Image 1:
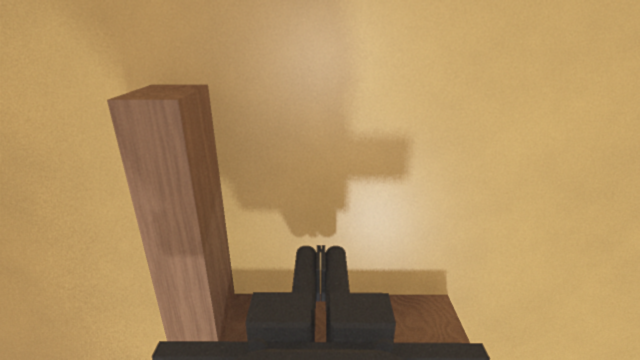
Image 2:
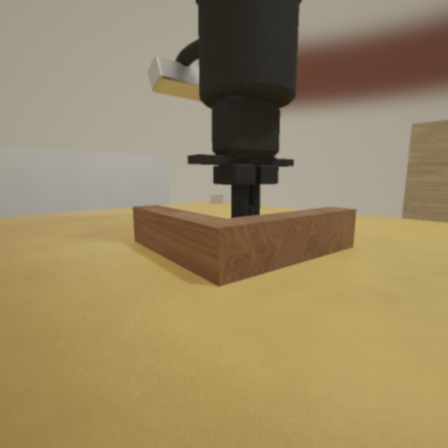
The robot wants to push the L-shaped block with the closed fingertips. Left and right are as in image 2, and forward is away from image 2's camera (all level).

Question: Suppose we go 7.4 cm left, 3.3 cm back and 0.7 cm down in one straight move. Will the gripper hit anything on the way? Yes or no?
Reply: Yes
